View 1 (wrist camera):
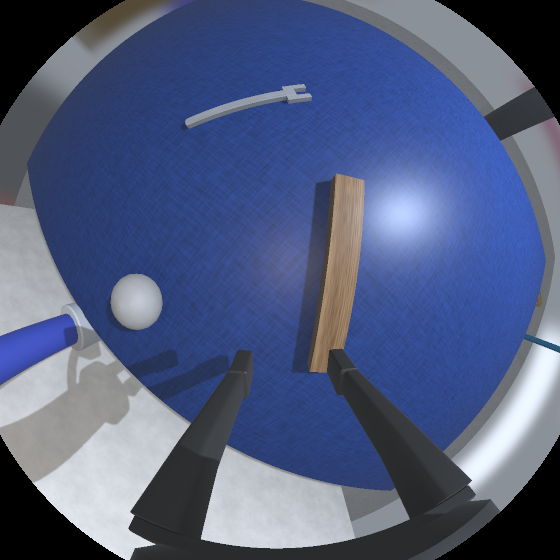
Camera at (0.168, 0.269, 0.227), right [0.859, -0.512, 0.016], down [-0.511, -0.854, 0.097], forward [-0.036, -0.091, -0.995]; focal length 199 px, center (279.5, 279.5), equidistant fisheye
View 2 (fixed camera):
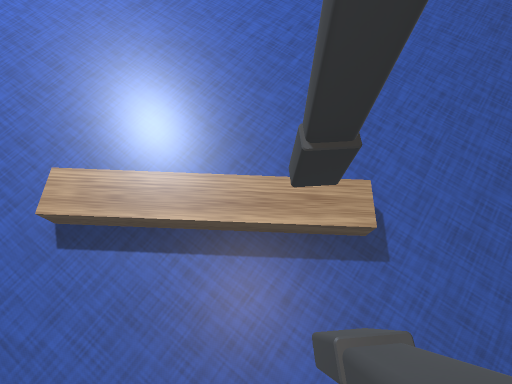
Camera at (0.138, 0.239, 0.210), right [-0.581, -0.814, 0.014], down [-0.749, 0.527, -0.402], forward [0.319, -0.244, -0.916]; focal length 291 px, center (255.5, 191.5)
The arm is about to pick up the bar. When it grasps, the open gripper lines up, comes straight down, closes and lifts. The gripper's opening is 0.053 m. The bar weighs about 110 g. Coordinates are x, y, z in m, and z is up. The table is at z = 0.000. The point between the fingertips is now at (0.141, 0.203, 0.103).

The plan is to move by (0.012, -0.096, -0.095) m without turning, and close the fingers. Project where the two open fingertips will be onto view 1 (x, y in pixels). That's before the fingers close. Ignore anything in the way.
(310, 376) and (349, 373)

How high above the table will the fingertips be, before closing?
0.008 m

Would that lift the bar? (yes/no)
no
